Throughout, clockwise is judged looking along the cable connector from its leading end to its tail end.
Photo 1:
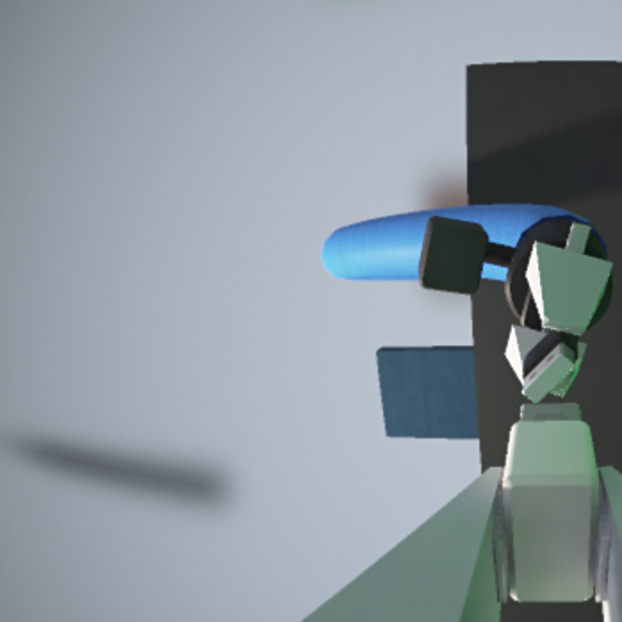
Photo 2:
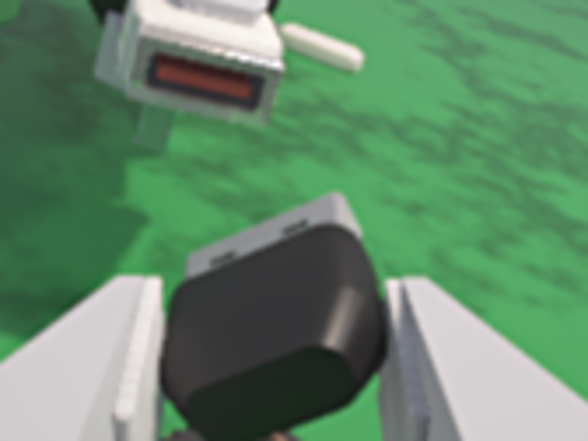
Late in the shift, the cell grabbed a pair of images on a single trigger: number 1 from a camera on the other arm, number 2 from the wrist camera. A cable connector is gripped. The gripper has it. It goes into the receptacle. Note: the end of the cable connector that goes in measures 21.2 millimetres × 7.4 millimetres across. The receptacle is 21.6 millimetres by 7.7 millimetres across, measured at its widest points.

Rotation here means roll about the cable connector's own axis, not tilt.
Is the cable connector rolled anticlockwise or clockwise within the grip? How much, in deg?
26.6 degrees clockwise

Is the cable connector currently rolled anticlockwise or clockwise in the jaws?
Clockwise

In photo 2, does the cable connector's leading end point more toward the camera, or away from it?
Away
